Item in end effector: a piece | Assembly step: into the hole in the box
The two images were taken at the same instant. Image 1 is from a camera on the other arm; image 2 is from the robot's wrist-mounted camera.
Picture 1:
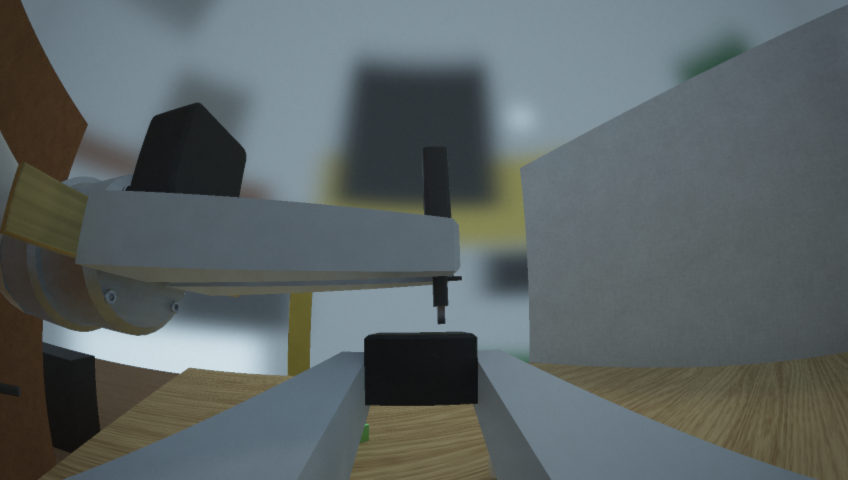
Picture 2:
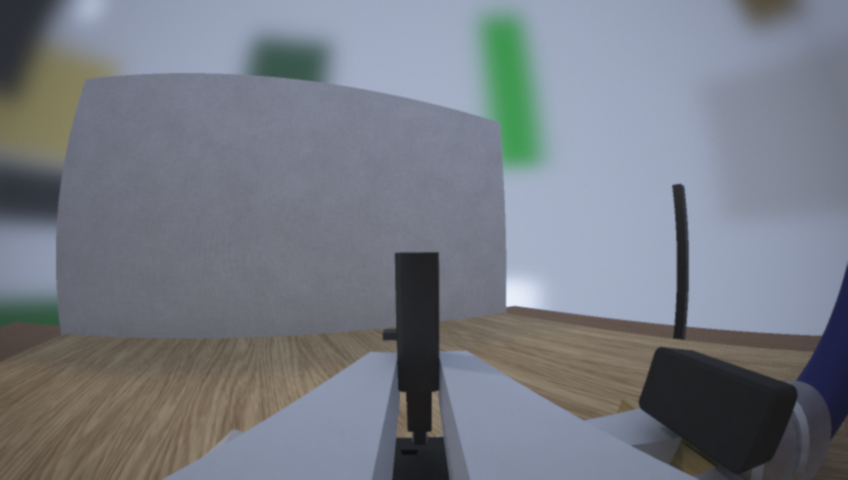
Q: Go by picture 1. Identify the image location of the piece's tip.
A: [441, 324]

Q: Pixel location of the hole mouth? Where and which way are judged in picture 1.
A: [436, 332]

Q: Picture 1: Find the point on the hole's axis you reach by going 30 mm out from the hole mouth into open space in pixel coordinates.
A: [434, 225]

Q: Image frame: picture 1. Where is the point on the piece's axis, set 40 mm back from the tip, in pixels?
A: [435, 181]

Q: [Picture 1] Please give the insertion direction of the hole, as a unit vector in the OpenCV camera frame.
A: [0.01, 0.97, -0.23]

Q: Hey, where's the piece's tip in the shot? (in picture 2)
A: [419, 442]

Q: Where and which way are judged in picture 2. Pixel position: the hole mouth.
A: [409, 452]

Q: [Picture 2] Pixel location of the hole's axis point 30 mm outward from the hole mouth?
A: [406, 345]

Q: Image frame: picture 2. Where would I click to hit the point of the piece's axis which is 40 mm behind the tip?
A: [417, 292]

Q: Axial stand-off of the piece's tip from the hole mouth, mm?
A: 2.3 mm

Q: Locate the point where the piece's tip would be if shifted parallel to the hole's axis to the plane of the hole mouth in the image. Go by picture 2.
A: [420, 449]

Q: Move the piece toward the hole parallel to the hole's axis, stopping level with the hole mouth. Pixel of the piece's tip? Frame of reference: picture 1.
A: [441, 332]

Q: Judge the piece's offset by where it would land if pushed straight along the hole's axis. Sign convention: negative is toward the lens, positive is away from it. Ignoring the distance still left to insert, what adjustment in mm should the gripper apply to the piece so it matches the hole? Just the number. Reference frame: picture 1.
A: 2.7

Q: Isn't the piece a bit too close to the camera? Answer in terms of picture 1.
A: Yes

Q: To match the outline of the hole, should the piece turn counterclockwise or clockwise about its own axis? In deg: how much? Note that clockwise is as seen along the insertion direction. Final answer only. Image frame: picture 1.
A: 0°
